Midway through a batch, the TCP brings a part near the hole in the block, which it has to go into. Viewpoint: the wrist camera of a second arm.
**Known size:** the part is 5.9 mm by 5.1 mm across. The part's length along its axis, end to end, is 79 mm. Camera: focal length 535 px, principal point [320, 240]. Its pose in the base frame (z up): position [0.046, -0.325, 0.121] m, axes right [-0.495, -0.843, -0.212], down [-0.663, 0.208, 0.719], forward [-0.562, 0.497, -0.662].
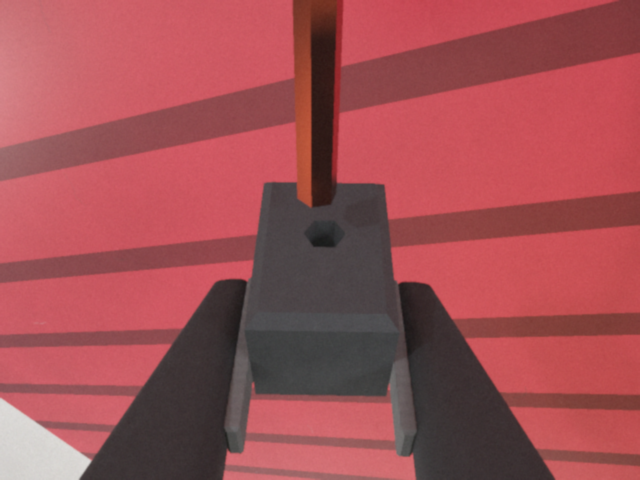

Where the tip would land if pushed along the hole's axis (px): [317, 230]

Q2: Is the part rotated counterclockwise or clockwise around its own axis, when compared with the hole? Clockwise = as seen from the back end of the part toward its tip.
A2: Counterclockwise

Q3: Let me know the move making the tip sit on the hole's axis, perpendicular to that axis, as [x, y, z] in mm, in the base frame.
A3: [-0.7, -1.1, 0.5]

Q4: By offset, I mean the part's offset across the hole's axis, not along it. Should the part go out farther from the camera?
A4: No

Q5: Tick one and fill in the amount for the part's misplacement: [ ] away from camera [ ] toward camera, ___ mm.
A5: Away from camera, 0.7 mm
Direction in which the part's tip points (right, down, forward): [-0.01, 0.73, 0.68]

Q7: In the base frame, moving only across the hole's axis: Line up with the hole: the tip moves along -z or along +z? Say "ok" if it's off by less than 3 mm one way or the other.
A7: ok
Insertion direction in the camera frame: [-0.01, 0.68, 0.73]

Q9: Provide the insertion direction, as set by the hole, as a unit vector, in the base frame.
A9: [-0.86, 0.51, 0.00]

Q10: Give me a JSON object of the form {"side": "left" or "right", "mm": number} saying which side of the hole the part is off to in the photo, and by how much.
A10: {"side": "left", "mm": 1.2}

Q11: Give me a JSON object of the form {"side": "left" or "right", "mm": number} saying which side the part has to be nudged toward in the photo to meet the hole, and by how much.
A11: {"side": "right", "mm": 1.2}
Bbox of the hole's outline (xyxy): [304, 220, 344, 247]
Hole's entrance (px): [324, 233]
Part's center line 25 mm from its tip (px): [318, 26]
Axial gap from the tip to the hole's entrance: 7.0 mm

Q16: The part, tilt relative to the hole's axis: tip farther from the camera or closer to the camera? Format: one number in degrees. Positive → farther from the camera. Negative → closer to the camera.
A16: -4

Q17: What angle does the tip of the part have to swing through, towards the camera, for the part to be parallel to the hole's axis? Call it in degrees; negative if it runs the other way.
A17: -4
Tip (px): [317, 197]
